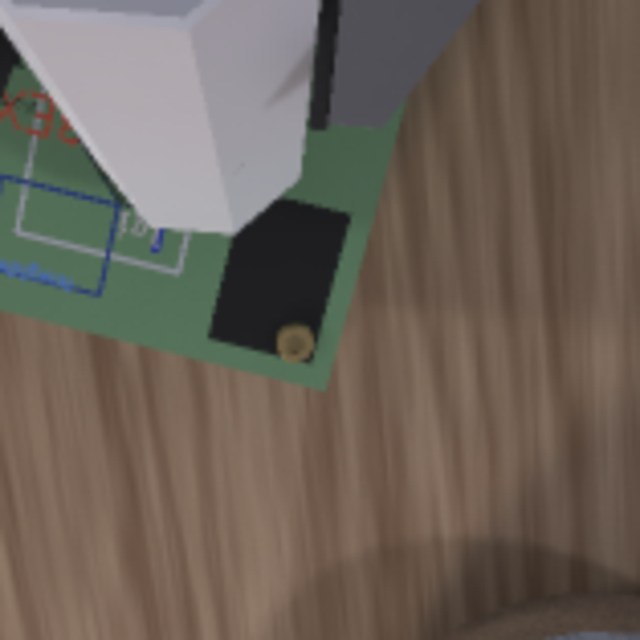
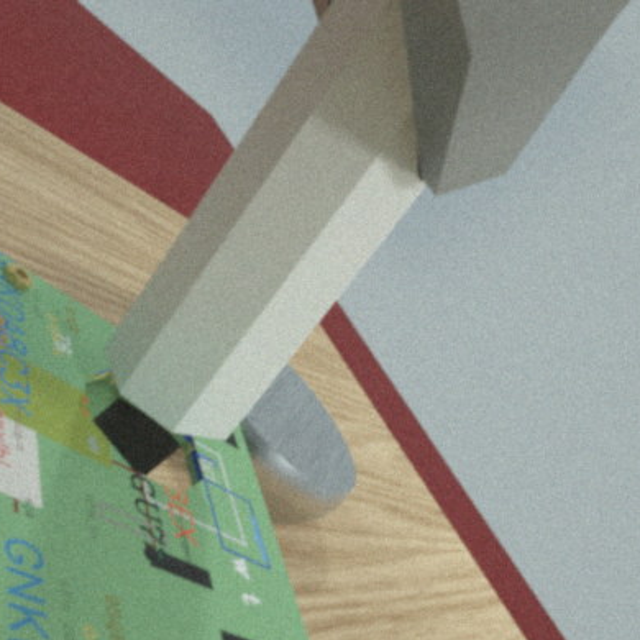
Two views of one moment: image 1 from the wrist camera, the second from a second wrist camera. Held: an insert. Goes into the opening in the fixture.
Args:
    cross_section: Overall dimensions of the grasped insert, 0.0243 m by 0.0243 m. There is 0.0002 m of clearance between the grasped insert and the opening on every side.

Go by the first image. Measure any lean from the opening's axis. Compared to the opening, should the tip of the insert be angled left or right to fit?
Right.
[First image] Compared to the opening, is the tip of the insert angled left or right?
Left.
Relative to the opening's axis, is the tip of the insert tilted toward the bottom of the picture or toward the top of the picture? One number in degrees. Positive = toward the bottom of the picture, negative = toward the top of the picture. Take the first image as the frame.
15
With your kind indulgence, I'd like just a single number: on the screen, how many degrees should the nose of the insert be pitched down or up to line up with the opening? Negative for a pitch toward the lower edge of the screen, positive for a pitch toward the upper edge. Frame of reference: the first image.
+15°
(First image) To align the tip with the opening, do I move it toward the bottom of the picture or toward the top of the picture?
up
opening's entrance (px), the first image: [179, 116]
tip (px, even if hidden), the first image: [202, 128]
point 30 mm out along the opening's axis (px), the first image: [150, 139]
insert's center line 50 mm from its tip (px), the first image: [175, 19]
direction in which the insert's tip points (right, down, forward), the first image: [0.08, -0.11, 0.99]
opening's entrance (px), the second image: [146, 429]
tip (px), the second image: [175, 385]
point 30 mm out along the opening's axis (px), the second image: [278, 316]
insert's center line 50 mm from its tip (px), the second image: [348, 147]
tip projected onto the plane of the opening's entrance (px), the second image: [142, 414]
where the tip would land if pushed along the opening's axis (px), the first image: [208, 122]
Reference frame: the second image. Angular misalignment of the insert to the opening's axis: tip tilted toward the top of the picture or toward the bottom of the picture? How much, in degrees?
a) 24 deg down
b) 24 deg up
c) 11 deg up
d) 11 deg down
d
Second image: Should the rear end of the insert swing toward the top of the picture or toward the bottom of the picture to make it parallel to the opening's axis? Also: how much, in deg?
down, 11 deg
